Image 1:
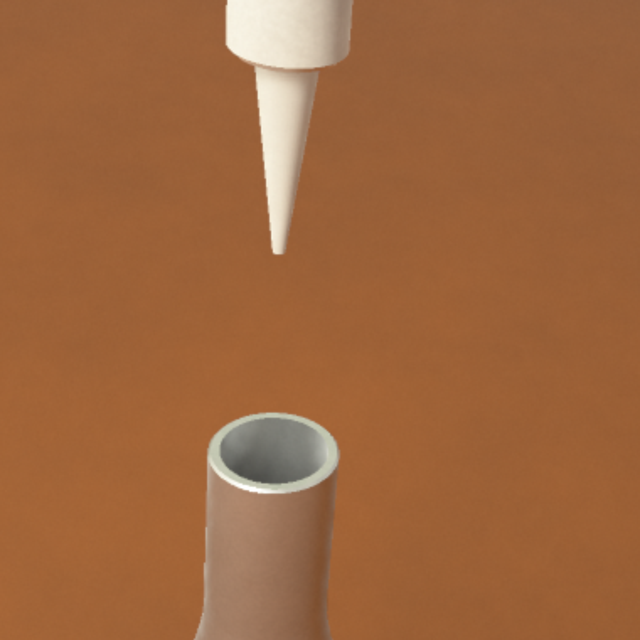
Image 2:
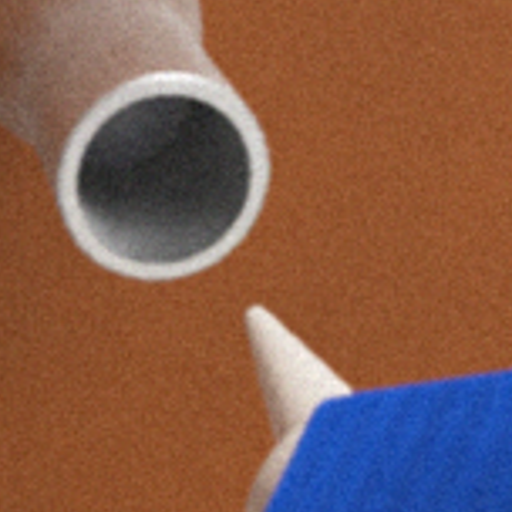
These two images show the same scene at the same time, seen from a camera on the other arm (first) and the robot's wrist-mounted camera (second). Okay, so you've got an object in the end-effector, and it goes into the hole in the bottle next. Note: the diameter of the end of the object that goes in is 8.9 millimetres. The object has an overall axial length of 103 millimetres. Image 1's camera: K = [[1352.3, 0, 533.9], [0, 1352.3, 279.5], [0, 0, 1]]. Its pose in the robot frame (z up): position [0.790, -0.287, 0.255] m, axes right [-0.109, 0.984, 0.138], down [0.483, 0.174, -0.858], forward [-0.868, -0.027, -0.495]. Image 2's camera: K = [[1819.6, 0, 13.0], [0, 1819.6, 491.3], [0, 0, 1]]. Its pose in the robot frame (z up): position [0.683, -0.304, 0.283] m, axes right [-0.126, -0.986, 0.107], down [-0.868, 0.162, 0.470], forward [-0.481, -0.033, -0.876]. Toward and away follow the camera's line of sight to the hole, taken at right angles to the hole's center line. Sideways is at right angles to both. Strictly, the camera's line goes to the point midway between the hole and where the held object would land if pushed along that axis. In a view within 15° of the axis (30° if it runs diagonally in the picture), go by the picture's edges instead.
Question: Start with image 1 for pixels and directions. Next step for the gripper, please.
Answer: It's lined up and straight, so push it straight in.
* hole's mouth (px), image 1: (274, 449)
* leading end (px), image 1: (279, 251)
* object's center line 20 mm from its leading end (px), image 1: (284, 122)
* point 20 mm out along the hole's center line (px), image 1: (280, 342)
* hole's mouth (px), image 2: (164, 181)
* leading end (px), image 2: (255, 318)
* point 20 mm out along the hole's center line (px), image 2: (206, 257)
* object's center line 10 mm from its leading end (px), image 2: (287, 371)
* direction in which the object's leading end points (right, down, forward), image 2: [-0.11, -0.47, 0.88]
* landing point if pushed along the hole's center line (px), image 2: (169, 168)
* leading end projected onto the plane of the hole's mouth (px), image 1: (268, 453)

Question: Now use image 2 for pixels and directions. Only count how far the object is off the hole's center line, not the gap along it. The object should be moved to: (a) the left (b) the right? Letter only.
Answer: a

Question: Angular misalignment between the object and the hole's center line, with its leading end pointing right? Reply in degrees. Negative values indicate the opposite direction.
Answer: 0
